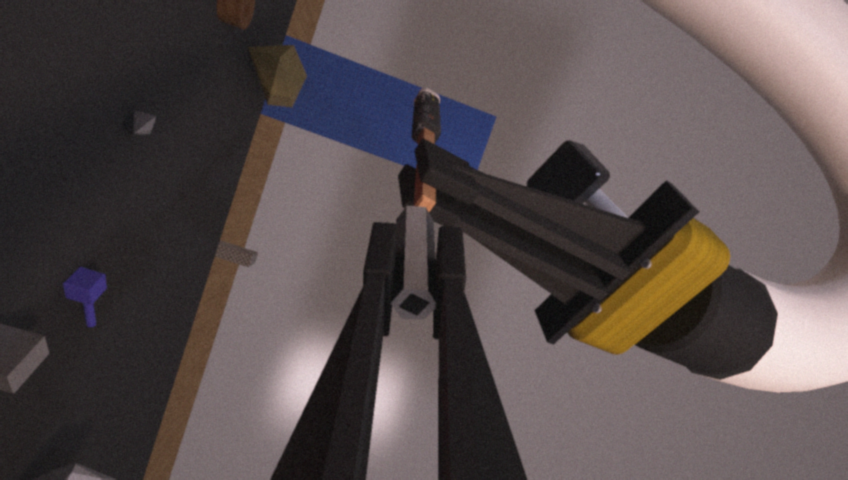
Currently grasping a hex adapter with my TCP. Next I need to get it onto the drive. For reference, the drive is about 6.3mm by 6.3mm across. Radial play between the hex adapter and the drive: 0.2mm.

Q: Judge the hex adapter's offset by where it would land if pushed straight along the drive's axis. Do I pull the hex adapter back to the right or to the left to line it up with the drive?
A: right
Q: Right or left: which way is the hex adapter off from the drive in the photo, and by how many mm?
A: Left, 3.4 mm
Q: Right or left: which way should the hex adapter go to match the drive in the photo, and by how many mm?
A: Right, 3.4 mm
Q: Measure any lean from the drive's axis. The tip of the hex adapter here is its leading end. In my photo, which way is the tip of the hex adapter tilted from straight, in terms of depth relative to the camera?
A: Toward the camera
